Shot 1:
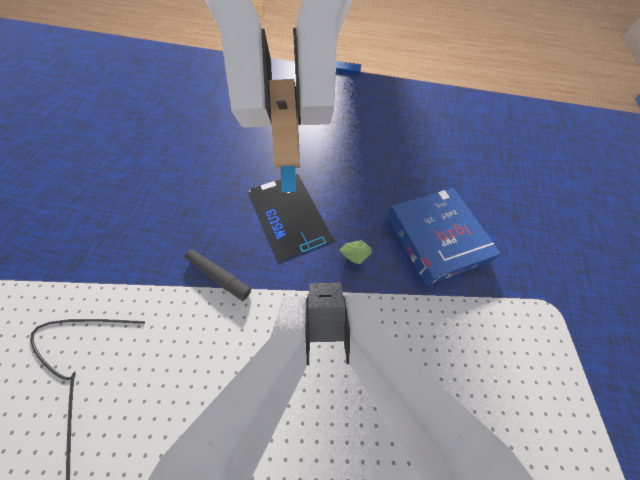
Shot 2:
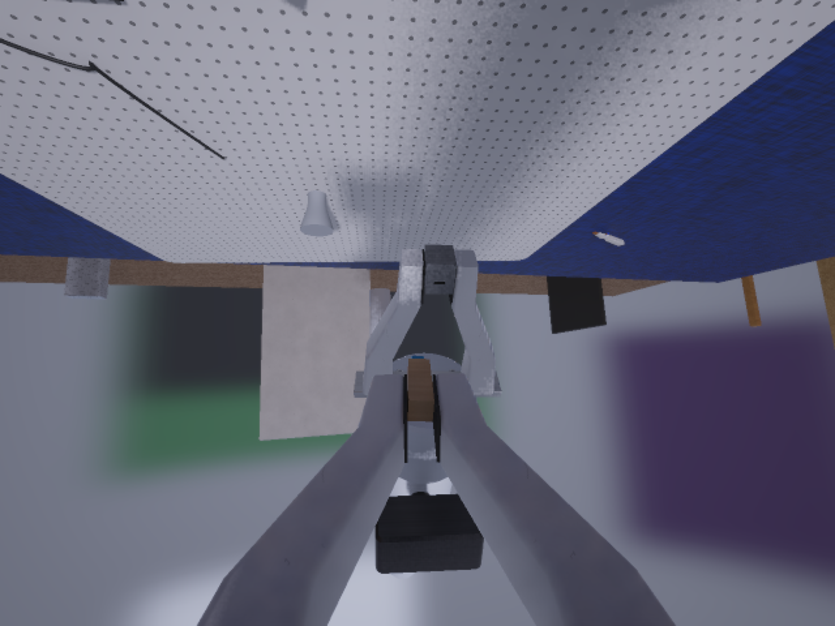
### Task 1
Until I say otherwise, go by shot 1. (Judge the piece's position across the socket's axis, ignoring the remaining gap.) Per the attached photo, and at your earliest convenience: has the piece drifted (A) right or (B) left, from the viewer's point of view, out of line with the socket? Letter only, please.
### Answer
B

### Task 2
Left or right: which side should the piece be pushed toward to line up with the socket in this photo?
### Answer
right

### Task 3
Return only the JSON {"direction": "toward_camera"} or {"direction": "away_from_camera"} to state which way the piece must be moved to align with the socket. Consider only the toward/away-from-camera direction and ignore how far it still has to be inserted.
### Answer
{"direction": "away_from_camera"}

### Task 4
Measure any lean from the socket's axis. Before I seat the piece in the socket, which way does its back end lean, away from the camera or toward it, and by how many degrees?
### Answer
Away from the camera, by 20 degrees.
